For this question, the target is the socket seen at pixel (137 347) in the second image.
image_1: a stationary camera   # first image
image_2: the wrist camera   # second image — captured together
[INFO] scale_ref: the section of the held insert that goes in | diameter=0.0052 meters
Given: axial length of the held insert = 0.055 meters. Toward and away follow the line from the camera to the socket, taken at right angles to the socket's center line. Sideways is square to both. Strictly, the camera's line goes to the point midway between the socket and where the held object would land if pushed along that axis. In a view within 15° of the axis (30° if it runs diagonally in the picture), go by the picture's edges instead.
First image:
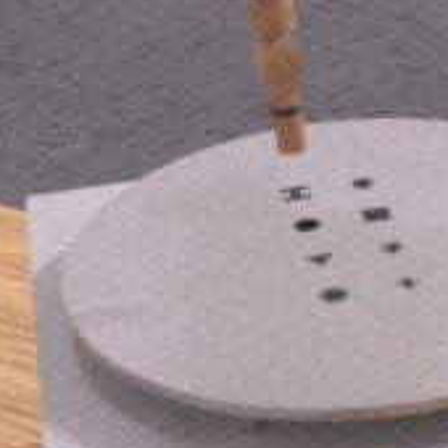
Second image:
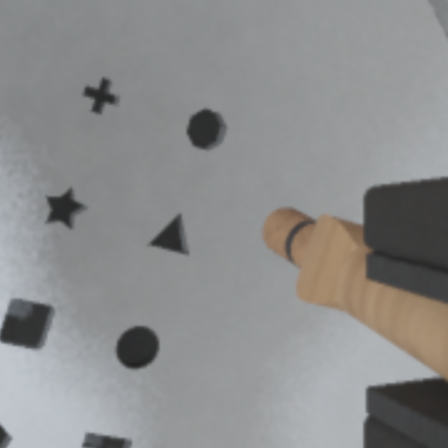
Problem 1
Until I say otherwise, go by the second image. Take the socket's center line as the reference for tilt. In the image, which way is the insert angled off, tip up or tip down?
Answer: Tip up
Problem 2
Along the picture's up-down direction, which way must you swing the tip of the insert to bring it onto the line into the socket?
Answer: Downward
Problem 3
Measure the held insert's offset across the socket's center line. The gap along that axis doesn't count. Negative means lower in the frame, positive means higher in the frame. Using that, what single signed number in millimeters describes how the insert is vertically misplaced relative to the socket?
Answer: +20.5 mm
